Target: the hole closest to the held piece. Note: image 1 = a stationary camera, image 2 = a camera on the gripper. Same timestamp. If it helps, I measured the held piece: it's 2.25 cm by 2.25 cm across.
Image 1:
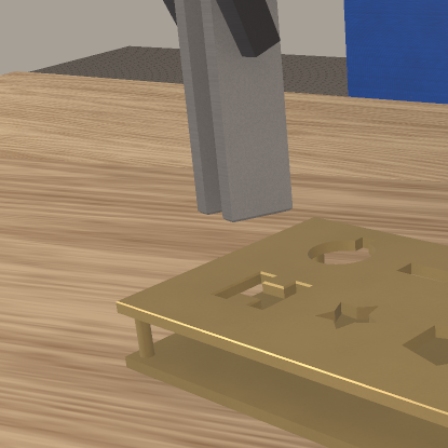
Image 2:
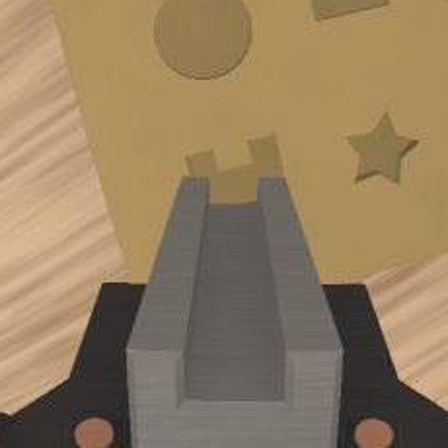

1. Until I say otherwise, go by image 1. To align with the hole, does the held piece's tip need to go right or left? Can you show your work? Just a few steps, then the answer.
Tip at (245, 211), hole at (261, 289)
Gap along the axis ≈ 26.1 mm
Pushed straight in, it lands at (252, 286)
Its miss has a component of 8.7 px left
Scale that way ≈ 2.99 px/mm
Offset = 8.7 / 2.99 = 2.9 mm
Final answer: right
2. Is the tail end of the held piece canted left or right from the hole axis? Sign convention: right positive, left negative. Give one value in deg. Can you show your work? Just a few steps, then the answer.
Tip at (245, 211)
50 mm back along its center line: (229, 50)
If it were straight, that would be at (229, 52)
The difference has a component of 0.7 px right
At about 3.3 px/mm, that's 0.7 / 3.3 = 0.2 mm
Its tail end leans asin(0.2 / 50) = 0° that way
Final answer: 0
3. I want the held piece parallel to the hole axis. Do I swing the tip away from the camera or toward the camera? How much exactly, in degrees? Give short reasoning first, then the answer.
Tip at (245, 211)
50 mm back along its center line: (229, 50)
If it were straight, that would be at (229, 52)
The difference has a component of 2.7 px away from the camera
At about 0.55 px/mm, that's 2.7 / 0.55 = 4.9 mm
Its tail end leans asin(4.9 / 50) = 6° that way, so its tip points toward the camera
Final answer: 6 degrees away
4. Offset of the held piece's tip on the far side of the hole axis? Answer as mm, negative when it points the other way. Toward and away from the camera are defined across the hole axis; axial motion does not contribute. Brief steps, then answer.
Image 1: tip at (245, 211), hole at (261, 289)
Image 2: tip at (233, 225), hole at (242, 188)
Let g be the gap along the axis, d the offset away from image 1's camera, and s the offset to the right in image 1
s ≈ -2.9 mm
In image 1 it looks 25.5 mm out along the axis: 0.93 g + 0.38 d = 25.5
In image 2 it looks 7.2 mm out along the axis: 0.3 g - 0.71 d - 0.63 s = 7.2
Solving: g = 26.0 mm, d = 3.4 mm
Final answer: 3.4
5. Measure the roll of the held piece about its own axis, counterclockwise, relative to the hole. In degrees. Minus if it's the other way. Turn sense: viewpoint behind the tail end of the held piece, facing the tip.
-14
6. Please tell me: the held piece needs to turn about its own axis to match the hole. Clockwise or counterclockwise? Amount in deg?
14 degrees counterclockwise
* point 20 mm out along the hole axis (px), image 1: (256, 232)
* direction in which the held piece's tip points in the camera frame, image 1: [0.07, 0.92, 0.38]
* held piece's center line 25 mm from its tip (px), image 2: (233, 262)
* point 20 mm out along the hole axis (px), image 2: (250, 213)
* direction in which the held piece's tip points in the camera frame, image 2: [-0.01, -0.10, 0.99]
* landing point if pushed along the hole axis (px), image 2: (224, 191)
